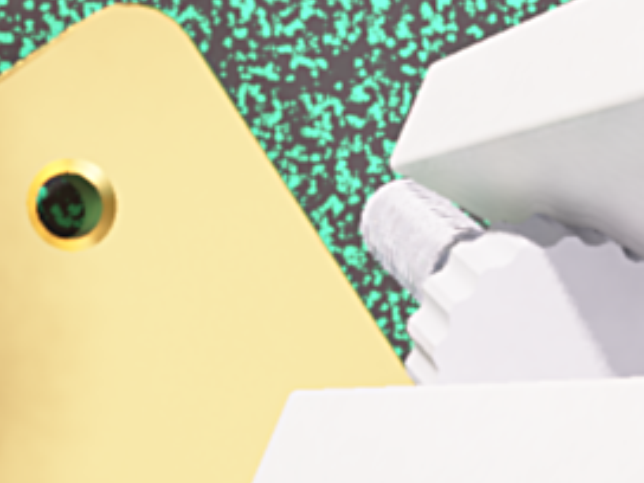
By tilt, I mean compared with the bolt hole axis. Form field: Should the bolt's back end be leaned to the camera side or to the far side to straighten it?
The back end should be leaned 11° to the far side.
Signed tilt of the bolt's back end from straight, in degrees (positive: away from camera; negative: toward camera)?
-11°
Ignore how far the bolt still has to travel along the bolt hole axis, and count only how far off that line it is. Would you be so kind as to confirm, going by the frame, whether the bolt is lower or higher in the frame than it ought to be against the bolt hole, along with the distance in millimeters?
Lower, 6 mm
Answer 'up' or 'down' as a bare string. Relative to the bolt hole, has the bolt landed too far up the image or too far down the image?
down
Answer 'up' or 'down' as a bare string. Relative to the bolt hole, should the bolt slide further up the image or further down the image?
up
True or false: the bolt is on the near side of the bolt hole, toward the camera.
False
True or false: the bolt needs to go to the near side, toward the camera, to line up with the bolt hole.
True
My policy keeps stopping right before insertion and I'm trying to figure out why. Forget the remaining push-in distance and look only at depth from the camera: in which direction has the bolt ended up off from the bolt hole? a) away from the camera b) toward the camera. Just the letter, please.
a
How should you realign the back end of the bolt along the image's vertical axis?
Tilt it up
